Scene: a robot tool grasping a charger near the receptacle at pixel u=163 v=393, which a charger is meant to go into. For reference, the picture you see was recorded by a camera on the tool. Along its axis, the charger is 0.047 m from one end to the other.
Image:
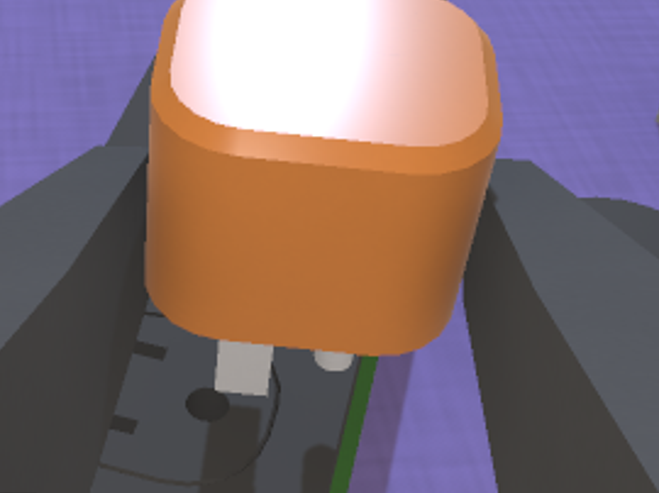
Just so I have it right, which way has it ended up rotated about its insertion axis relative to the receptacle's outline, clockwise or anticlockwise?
Anticlockwise
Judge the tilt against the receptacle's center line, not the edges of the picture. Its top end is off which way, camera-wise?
Toward the camera.
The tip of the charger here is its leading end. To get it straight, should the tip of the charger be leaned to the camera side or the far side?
Lean it 2.7° to the camera side.
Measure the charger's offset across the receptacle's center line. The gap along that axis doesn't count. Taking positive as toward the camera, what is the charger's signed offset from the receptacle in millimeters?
-2.0 mm
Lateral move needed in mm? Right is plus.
-14.7 mm
